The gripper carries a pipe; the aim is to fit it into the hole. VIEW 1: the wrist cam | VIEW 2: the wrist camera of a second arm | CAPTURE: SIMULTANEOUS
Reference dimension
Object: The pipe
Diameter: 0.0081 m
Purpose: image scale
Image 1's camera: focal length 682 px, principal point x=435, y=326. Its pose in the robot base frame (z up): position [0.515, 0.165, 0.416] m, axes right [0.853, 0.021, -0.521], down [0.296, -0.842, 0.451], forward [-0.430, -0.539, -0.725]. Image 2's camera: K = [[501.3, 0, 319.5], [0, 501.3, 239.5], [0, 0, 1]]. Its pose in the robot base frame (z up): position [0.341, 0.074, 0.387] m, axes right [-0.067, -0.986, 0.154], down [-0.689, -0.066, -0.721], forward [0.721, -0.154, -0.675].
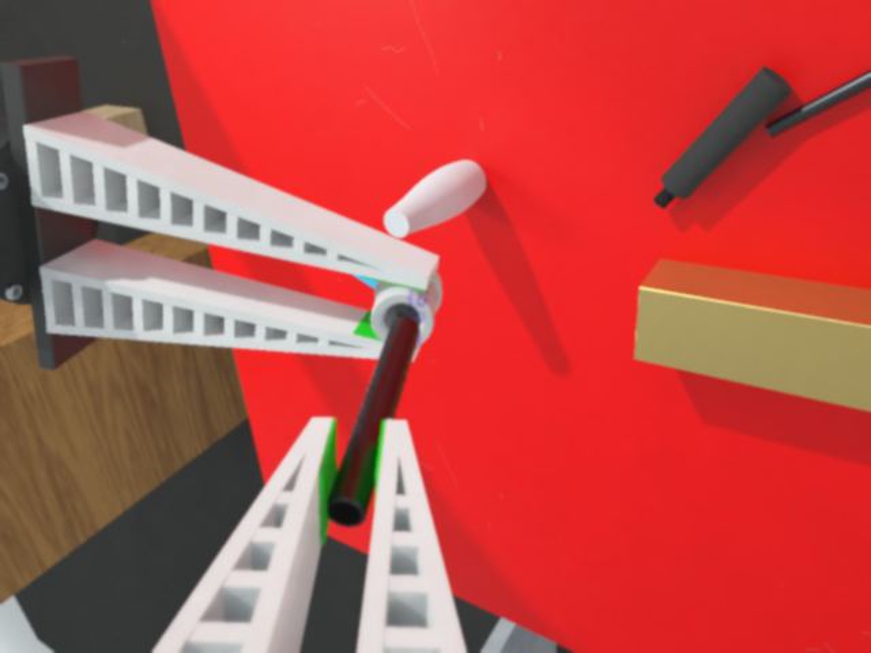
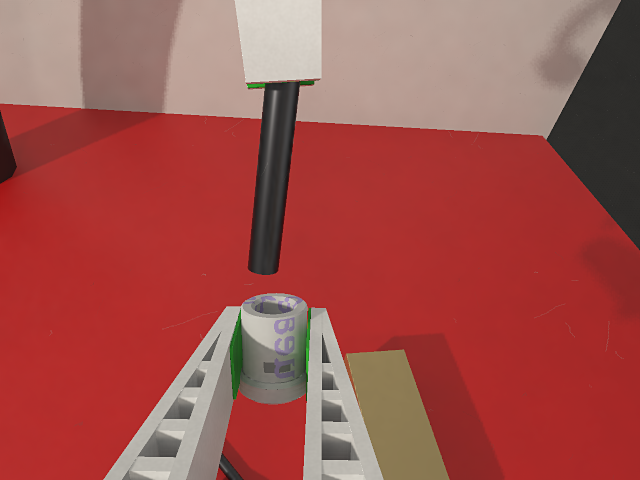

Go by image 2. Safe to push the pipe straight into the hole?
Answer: Not yet. Tilt the pipe's tail end 6.5° left and 4.9° away from the camera, pivoting on its leading end. Move the pipe 3 mm right and 2 mm towards the camera. Then guide it straight in.
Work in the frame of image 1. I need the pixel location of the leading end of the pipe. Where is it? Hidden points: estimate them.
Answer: x=405, y=329
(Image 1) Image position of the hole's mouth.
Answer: x=402, y=321
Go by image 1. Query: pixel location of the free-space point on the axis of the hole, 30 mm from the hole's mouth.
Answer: x=389, y=378
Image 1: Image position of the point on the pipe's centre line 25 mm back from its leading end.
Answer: x=385, y=388
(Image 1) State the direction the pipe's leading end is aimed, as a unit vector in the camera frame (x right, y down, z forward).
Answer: [0.14, -0.55, 0.82]
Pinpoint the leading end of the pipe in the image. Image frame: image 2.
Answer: x=263, y=268
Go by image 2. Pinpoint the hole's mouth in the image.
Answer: x=274, y=304
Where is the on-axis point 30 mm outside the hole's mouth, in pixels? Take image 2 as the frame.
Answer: x=272, y=192
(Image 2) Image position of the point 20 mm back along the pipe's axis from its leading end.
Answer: x=270, y=195
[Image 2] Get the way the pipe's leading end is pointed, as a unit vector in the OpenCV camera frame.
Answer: [-0.13, 0.93, 0.33]
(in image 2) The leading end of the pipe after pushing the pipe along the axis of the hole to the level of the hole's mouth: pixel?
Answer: x=263, y=302
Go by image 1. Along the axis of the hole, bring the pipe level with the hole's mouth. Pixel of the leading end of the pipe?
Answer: x=408, y=313
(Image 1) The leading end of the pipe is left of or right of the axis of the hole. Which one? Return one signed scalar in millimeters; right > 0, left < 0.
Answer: +1
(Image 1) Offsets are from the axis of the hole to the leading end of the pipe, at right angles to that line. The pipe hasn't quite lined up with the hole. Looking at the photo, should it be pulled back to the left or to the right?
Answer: It should be pulled back to the left.
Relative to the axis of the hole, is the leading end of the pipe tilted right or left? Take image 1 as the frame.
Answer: right
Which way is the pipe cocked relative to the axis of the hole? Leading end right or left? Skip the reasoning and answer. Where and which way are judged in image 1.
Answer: right
